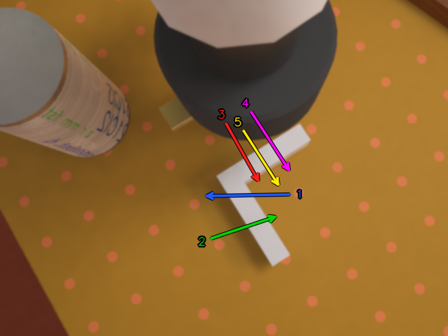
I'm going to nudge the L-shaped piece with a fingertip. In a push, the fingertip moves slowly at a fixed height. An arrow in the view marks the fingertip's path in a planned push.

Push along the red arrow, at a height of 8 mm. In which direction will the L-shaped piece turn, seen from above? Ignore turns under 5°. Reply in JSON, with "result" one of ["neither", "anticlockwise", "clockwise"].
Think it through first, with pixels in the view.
The push goes from (226, 123) to (258, 180).
In the view, it goes mostly down.
The center of mass is at (261, 188).
The push's line passes through the center of mass.
Pushing down, through the center of mass, slides it with almost no turn.
Answer: {"result": "neither"}
